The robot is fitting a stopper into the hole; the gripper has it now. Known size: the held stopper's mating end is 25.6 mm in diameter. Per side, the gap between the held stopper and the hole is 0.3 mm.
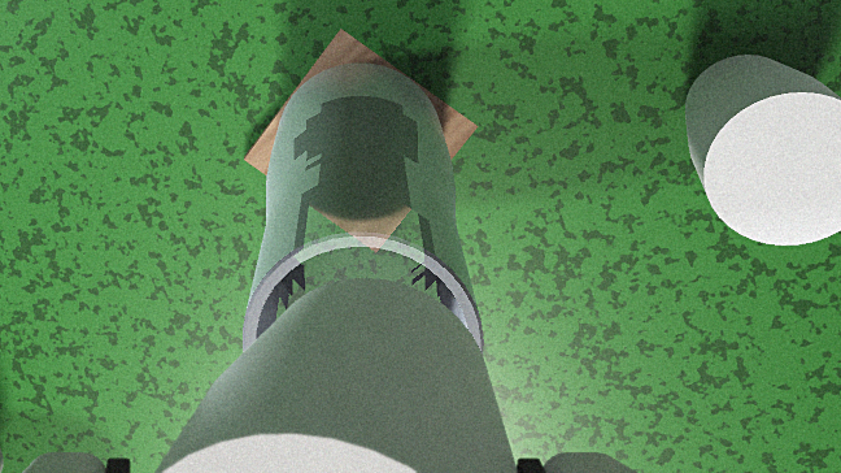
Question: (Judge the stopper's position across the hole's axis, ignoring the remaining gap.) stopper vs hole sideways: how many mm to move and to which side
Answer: 1.1 mm, left
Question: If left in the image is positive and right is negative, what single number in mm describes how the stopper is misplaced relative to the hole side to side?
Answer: -1.1 mm
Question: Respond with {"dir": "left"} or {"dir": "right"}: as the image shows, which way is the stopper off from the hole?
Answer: {"dir": "right"}
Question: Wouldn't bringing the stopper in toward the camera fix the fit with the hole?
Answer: No
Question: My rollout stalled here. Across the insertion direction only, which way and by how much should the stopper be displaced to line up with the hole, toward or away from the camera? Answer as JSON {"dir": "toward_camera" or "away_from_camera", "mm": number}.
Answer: {"dir": "away_from_camera", "mm": 12.6}
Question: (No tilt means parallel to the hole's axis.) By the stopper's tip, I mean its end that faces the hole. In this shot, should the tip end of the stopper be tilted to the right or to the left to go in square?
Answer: It should be tilted to the left.
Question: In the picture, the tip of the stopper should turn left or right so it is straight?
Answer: left
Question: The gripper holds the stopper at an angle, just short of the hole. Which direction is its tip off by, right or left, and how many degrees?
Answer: Right, 8 degrees
